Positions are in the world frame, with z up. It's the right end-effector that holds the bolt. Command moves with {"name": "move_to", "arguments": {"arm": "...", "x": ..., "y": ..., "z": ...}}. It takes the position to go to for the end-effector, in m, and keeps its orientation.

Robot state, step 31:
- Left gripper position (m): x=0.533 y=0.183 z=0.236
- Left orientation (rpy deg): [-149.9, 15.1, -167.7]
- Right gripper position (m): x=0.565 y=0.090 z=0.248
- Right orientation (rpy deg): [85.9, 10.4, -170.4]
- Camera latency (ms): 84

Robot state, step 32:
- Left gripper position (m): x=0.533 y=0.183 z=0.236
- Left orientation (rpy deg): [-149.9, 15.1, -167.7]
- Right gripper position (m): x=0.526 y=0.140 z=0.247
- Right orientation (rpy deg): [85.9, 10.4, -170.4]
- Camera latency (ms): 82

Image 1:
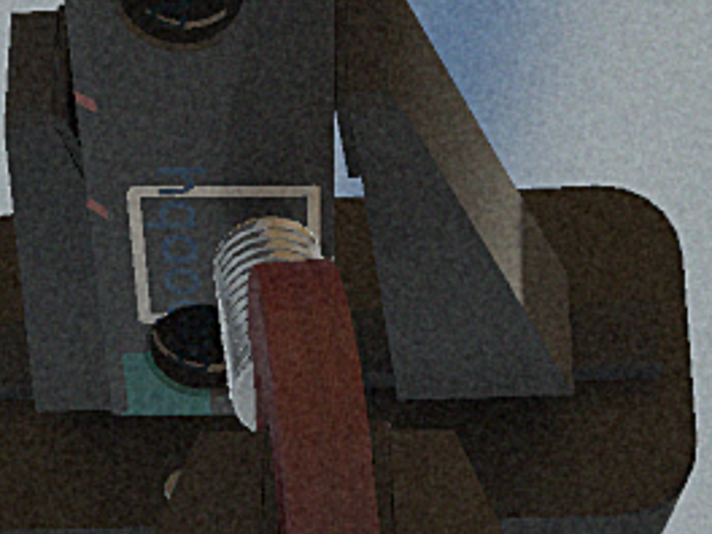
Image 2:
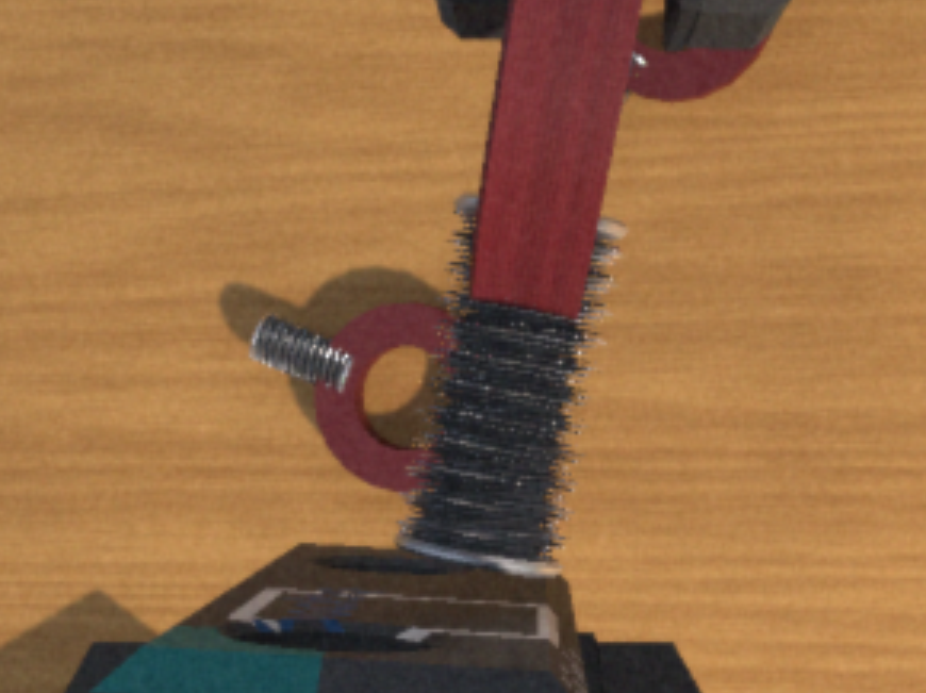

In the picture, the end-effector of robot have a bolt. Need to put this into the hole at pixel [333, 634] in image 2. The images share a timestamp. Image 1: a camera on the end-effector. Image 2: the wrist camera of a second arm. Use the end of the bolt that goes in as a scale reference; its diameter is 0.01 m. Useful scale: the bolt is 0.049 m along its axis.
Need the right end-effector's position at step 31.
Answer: x=0.565 y=0.090 z=0.248
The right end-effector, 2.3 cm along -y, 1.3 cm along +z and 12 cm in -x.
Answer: {"name": "move_to", "arguments": {"arm": "right", "x": 0.406, "y": 0.117, "z": 0.260}}
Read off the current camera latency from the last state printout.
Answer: 82 ms
